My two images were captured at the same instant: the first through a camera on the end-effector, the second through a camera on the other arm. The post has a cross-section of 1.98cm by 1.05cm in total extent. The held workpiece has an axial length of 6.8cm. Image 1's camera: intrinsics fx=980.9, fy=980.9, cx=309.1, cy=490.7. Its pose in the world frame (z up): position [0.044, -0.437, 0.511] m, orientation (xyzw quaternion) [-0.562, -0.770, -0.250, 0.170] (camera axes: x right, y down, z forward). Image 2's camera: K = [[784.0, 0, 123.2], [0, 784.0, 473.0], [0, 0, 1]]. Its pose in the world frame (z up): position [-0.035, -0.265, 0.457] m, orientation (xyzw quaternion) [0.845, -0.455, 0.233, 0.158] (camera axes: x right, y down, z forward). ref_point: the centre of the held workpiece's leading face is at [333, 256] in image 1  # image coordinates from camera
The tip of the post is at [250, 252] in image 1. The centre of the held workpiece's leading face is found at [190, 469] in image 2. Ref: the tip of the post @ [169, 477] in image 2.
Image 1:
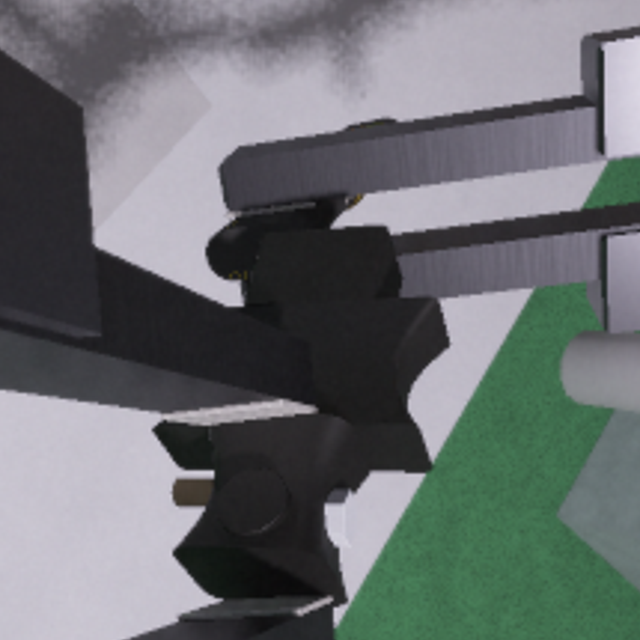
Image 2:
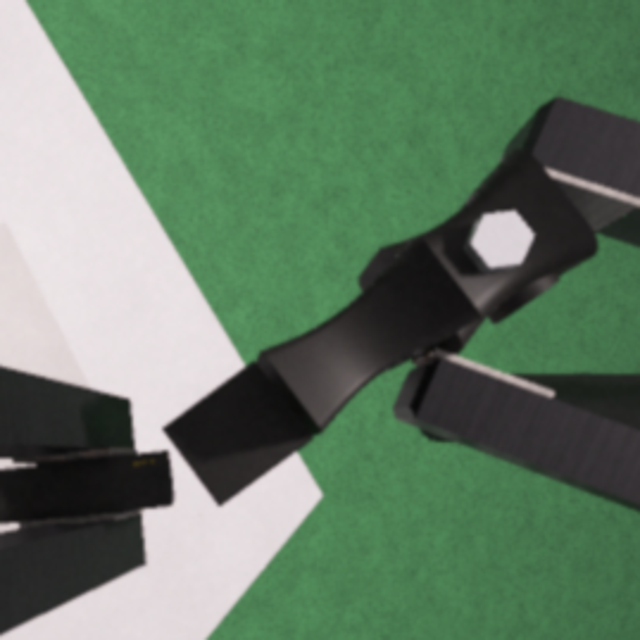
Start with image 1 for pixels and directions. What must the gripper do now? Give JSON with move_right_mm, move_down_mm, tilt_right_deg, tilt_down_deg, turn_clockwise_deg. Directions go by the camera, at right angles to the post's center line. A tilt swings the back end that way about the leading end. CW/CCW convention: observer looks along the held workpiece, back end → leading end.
{"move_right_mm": -18.4, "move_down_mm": 2.1, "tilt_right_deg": -3, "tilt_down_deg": -30, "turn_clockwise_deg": -4}

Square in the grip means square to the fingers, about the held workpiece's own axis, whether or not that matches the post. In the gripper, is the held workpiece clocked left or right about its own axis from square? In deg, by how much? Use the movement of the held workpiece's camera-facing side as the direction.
Right, 10.7°

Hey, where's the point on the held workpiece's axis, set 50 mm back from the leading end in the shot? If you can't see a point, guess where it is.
[283, 479]

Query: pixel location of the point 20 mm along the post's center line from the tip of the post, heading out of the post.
[216, 283]

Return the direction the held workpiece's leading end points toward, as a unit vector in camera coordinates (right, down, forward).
[0.18, -0.86, 0.48]

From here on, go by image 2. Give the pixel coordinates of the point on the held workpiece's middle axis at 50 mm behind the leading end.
[435, 290]

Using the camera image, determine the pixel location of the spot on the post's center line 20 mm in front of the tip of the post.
[273, 466]

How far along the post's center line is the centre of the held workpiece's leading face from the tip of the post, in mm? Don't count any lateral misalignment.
4.9 mm

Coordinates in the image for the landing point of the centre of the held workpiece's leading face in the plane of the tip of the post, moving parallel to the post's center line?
[162, 472]

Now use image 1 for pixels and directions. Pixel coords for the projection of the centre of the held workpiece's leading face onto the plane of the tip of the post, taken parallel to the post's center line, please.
[339, 249]

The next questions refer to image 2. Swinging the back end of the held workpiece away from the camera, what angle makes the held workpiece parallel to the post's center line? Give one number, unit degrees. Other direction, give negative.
-1.8
